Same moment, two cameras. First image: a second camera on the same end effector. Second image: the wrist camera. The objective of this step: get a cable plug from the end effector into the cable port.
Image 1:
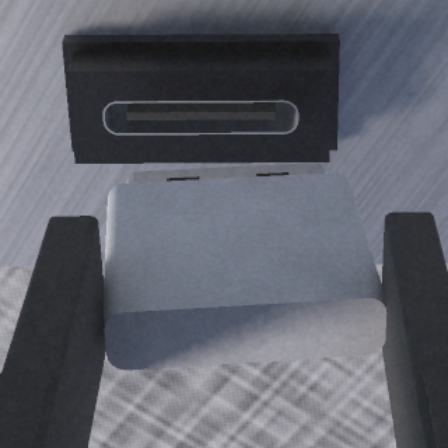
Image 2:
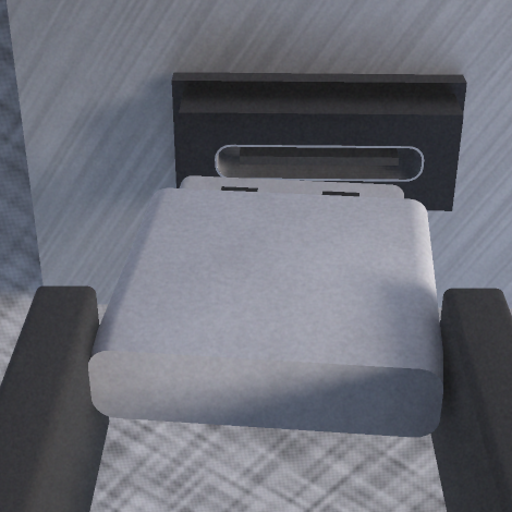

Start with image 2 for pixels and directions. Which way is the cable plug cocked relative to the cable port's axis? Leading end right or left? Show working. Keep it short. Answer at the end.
Leading end at [291, 194]
30 mm back along its center line: [275, 305]
If it were straight, that would be at [295, 306]
The difference has a component of 19.5 px left
At about 7.77 px/mm, that's 19.5 / 7.77 = 2.5 mm
Its rear end leans asin(2.5 / 30) = 5° that way, so its leading end points right
So: Right

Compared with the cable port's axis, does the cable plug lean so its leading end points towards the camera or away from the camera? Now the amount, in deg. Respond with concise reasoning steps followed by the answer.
If it were straight, the cable plug would be seen about 29° from end-on
It's seen about 29° from end-on
Its rear end leans 29 - 29 = 0°
So: 0°

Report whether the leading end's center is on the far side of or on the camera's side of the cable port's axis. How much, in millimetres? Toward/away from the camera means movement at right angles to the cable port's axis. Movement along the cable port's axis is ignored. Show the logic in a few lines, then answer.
Image 2: leading end at [291, 194], cable port at [319, 163]
Image 1: leading end at [227, 180], cable port at [200, 117]
Let g be the gap along the axis, d the offset away from image 2's camera, and s the offset to the right in image 2
s ≈ -4.9 mm
In image 2 it looks 4.5 mm out along the axis: 0.46 g + 0.89 d + 0.03 s = 4.5
In image 1 it looks 10.3 mm out along the axis: 0.41 g - 0.89 d + 0.19 s = 10.3
Solving: g = 18.3 mm, d = -4.2 mm
So: Camera's side, 4.2 mm
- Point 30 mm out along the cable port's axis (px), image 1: [193, 192]
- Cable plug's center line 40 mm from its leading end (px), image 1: [243, 305]
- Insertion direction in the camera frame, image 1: [-0.01, -0.50, 0.87]
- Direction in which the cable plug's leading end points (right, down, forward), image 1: [-0.10, -0.50, 0.86]
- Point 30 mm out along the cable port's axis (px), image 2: [327, 255]
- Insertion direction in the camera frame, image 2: [0.01, -0.49, 0.87]
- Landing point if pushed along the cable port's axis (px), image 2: [289, 143]
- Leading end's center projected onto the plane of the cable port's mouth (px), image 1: [229, 135]
